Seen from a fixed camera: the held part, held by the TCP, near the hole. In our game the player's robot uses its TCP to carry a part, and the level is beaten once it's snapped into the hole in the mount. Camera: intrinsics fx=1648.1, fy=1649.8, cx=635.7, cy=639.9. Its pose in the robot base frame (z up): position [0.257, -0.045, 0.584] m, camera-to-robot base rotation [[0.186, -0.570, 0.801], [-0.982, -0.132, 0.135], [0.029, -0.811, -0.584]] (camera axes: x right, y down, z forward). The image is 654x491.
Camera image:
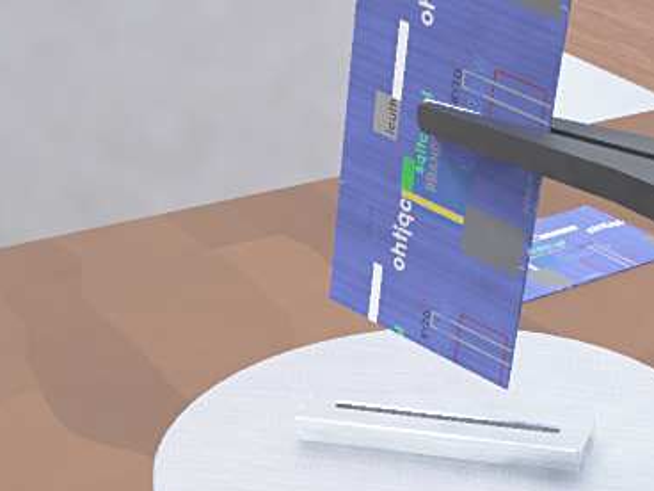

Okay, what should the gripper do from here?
Swing the part's upper end 9° left, pivoting on its tip. Turn it 24° counterclockwise, as seen from its upper end. Move the part 6.1 mm right and 8.1 mm away from the camera. Then push it straight in.

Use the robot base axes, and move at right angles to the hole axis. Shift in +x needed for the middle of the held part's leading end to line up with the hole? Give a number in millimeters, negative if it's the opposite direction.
9.5

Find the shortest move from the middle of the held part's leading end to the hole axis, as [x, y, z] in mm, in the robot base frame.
[9.5, -3.3, 0.0]

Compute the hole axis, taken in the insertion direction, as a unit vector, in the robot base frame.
[0.00, 0.00, -1.00]

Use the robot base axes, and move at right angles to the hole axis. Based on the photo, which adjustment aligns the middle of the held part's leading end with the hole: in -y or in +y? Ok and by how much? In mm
-y, 3.3 mm

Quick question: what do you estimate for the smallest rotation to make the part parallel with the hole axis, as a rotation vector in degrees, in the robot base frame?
[-9, -2, 0]

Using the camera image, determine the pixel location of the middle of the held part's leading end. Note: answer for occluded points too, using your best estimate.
[416, 343]

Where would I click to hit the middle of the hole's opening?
[445, 416]

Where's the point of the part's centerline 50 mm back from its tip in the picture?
[443, 129]

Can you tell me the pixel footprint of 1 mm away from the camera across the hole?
2.0

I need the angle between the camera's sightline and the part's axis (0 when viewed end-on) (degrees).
64°

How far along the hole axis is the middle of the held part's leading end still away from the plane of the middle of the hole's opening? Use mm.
23.5 mm

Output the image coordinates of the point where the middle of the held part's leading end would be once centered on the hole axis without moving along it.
[441, 327]

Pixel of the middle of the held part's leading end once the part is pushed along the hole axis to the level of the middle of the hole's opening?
[421, 433]

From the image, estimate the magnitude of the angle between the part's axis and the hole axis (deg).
9°
